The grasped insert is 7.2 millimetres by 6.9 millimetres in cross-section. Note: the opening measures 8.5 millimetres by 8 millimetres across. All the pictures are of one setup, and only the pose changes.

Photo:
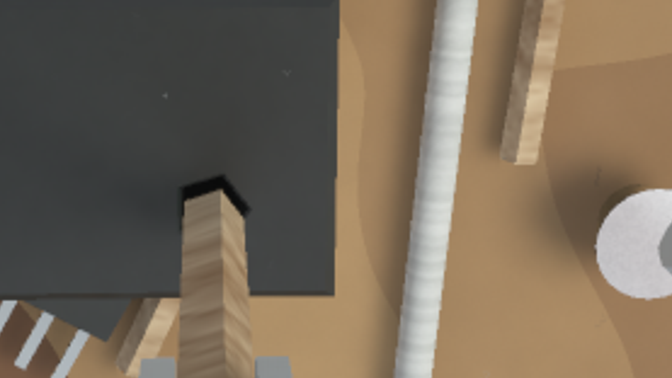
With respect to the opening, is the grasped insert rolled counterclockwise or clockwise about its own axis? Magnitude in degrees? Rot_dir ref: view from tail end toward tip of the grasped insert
0 degrees

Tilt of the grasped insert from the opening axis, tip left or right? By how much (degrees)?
0 degrees

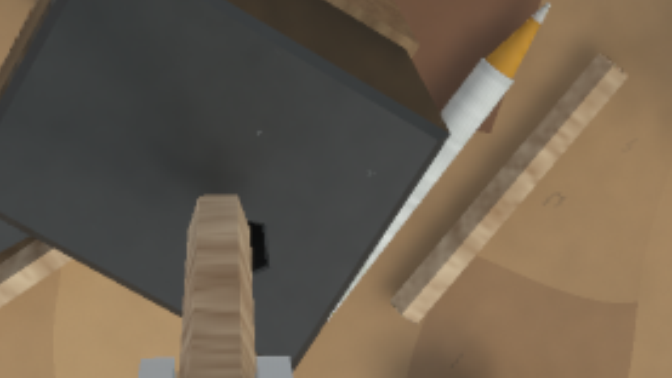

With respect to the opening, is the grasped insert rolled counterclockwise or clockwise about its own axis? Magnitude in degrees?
counterclockwise, 14 degrees

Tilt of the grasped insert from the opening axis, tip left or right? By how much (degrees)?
right, 1 degree

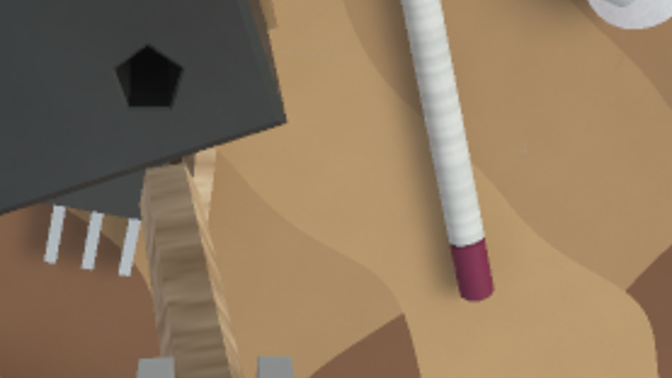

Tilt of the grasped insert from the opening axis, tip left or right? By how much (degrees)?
left, 4 degrees
